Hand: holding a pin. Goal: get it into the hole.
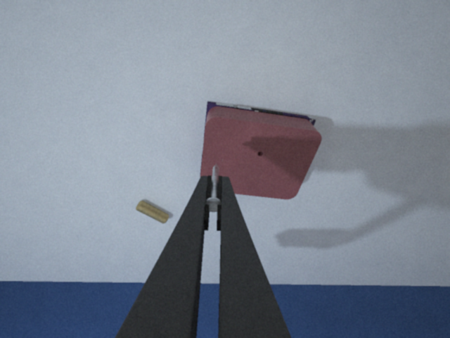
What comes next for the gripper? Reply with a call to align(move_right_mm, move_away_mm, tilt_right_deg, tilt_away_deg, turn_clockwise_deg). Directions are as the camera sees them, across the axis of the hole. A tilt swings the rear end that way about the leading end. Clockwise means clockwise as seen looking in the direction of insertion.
align(40.2, 18.4, -1, 5, 0)
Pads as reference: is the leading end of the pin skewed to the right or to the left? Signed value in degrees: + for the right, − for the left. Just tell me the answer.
0
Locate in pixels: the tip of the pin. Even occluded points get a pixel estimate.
[216, 164]
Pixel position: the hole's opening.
[260, 153]
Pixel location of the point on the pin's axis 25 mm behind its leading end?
[215, 180]
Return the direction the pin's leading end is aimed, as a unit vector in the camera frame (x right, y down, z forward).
[0.00, -0.50, 0.87]
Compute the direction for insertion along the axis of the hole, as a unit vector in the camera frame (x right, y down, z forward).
[0.00, -0.57, 0.82]
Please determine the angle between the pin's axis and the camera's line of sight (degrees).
29 degrees
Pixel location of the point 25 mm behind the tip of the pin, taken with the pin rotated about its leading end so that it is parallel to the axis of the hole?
[215, 183]
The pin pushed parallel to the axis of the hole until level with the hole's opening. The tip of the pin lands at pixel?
[217, 142]
